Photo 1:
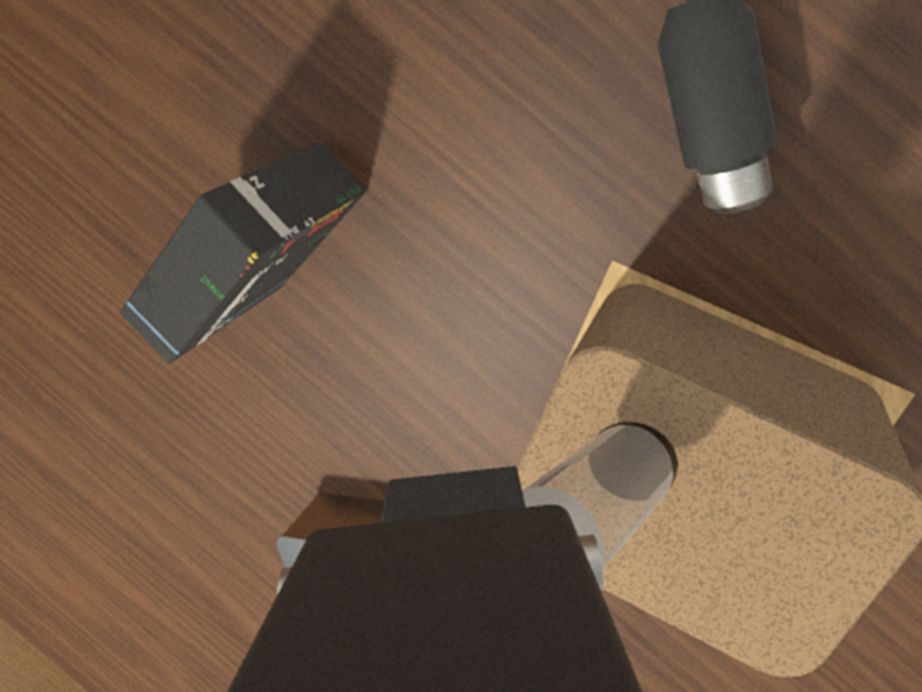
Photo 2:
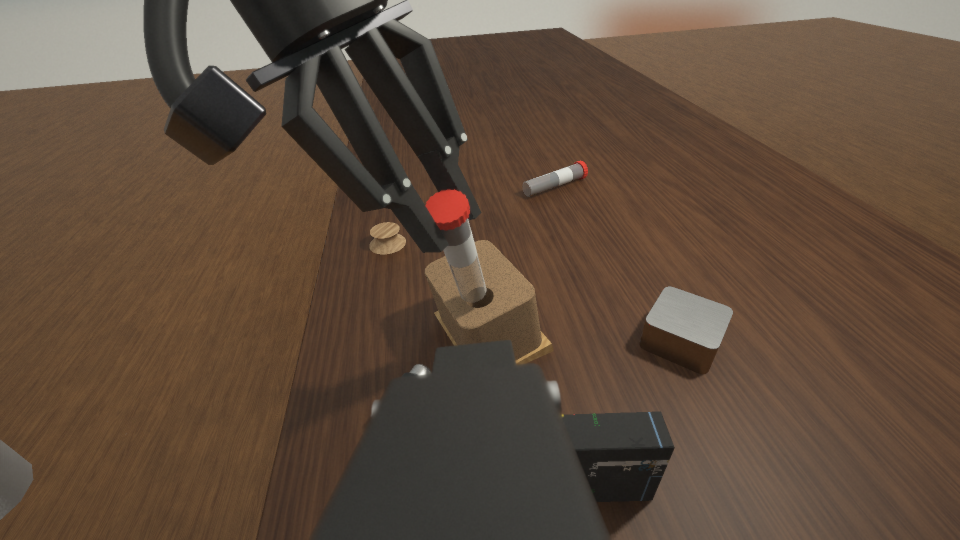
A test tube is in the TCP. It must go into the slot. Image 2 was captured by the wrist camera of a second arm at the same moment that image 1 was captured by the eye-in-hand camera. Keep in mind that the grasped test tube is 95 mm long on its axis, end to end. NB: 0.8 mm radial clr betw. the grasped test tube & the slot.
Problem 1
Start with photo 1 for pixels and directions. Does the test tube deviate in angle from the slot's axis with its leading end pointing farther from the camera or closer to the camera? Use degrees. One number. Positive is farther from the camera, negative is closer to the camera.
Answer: 7

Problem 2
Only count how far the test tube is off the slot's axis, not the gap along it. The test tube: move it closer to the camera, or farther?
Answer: Farther

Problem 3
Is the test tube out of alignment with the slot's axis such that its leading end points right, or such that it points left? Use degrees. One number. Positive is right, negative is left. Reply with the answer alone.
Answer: 12
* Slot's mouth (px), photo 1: (632, 461)
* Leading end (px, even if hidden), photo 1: (630, 466)
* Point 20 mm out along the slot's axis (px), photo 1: (621, 503)
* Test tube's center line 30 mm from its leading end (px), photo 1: (583, 509)
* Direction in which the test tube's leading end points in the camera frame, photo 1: [0.50, -0.15, 0.85]
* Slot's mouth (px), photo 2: (479, 297)
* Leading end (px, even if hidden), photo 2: (473, 291)
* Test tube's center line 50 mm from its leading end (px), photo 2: (460, 252)
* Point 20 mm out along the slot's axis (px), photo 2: (474, 278)
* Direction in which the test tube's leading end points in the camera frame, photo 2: [0.15, 0.55, 0.82]
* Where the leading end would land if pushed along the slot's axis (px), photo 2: (475, 300)
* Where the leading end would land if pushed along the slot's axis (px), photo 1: (635, 447)

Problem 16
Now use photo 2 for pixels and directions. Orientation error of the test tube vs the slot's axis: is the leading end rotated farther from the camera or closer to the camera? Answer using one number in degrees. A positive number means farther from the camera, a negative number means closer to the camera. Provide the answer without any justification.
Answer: 14

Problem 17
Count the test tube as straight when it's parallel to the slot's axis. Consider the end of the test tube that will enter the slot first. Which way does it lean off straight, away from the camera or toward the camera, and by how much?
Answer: Away from the camera, 14°
